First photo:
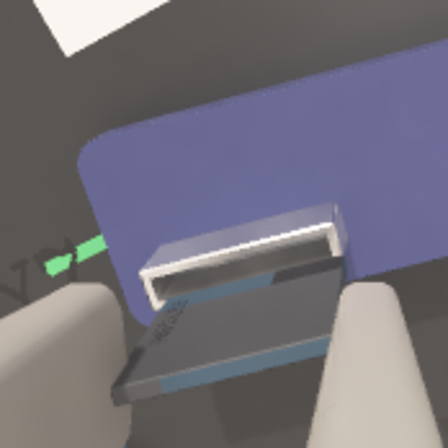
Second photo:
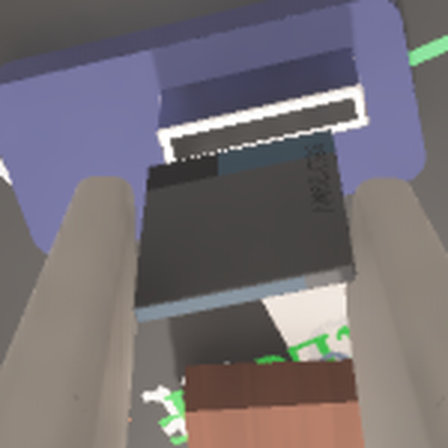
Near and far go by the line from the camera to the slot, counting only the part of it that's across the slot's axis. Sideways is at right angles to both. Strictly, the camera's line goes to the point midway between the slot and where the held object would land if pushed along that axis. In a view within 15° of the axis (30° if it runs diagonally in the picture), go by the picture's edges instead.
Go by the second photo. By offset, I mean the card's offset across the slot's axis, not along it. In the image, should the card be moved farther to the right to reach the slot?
Yes
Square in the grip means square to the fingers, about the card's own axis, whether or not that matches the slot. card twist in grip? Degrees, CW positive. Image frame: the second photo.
-14°
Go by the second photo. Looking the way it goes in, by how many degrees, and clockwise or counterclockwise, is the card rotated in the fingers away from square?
It's rotated 14° counterclockwise away from square.
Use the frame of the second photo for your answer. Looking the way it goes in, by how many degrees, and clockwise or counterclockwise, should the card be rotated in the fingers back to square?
It should be rotated 14° clockwise back to square.
